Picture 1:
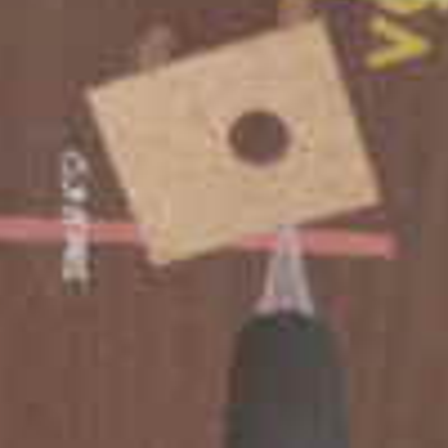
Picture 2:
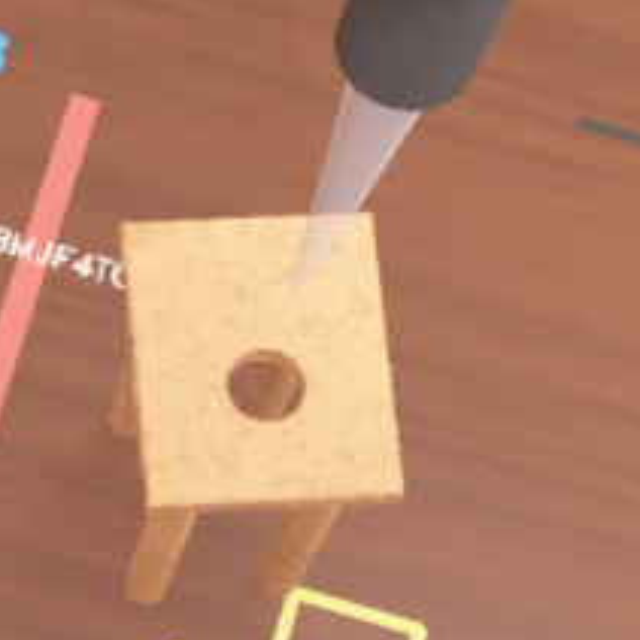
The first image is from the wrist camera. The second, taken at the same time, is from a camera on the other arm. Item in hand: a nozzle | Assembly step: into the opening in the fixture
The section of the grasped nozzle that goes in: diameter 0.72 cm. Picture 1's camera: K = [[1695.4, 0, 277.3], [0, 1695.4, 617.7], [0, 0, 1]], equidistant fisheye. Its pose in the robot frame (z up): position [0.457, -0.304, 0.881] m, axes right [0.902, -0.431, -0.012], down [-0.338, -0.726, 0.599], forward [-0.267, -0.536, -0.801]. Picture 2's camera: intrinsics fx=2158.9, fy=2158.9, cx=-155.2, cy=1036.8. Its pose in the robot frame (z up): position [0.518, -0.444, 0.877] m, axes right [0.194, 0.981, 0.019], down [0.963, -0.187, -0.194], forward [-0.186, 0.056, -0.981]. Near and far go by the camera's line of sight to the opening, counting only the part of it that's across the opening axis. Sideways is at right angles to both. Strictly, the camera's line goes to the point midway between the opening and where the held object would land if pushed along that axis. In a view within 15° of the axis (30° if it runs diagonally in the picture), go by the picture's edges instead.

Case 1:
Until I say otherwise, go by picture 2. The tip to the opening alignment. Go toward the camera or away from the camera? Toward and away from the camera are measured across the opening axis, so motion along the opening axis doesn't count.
away
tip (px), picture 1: (285, 224)
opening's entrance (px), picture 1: (258, 139)
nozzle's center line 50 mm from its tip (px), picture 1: (285, 428)
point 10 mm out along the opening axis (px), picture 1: (257, 166)
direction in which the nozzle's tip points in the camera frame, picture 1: [0.00, -0.59, 0.81]
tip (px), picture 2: (298, 285)
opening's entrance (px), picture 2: (266, 385)
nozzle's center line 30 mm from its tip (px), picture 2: (386, 90)
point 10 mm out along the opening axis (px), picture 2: (286, 336)
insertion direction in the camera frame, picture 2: [-0.02, 0.19, 0.98]
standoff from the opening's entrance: 25 mm
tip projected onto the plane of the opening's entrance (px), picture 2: (244, 414)
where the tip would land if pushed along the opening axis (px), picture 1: (287, 149)
